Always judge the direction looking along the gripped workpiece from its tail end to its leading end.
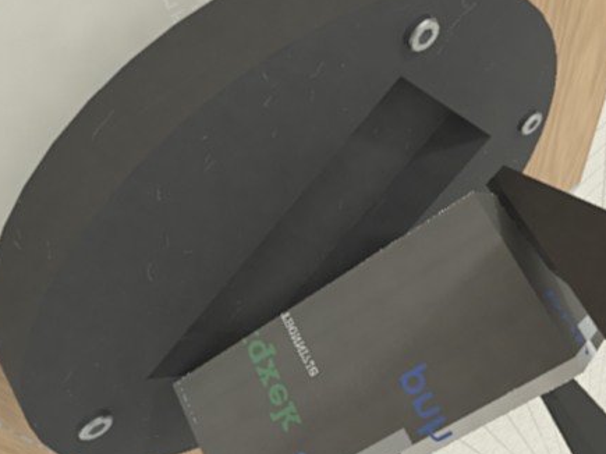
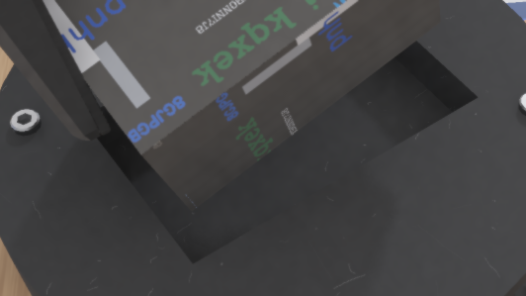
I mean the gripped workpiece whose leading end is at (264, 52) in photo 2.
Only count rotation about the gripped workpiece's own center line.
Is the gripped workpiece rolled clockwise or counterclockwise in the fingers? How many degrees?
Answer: counterclockwise, 1 deg
